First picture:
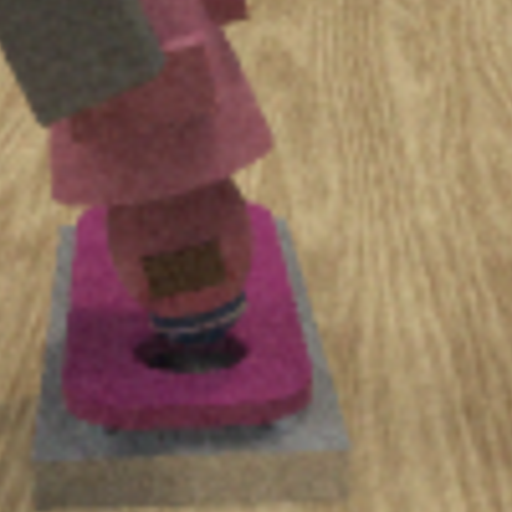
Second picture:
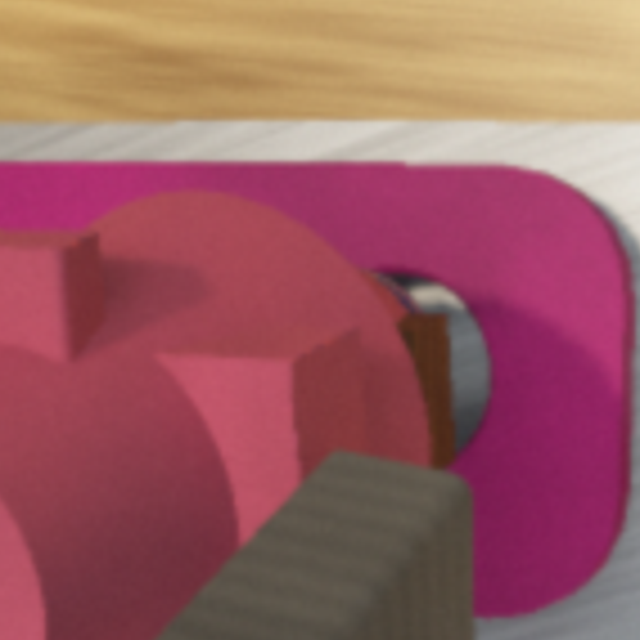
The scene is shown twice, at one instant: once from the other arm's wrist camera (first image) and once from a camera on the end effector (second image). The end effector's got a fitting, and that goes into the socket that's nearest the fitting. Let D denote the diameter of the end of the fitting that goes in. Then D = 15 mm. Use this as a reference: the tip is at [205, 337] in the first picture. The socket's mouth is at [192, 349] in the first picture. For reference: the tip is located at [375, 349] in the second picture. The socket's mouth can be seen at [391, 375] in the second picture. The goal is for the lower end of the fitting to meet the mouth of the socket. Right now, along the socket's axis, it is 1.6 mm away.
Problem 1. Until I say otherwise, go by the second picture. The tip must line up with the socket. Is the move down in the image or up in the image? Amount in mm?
down, 2.2 mm

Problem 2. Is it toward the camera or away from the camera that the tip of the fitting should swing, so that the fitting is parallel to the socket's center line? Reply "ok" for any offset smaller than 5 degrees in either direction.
ok
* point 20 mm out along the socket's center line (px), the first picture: [189, 225]
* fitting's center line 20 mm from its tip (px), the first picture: [174, 215]
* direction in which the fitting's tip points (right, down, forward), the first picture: [0.24, 0.89, 0.39]
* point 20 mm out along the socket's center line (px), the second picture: [289, 379]
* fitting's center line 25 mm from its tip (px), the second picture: [228, 423]
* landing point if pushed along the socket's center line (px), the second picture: [382, 349]
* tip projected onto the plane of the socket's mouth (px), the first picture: [205, 347]

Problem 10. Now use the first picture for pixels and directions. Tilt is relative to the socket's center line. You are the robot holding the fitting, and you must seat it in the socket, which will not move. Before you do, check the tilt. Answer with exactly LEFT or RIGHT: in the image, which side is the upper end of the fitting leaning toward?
LEFT

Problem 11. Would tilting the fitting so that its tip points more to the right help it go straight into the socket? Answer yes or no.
no

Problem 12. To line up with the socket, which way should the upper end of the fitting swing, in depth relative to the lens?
Toward the lens
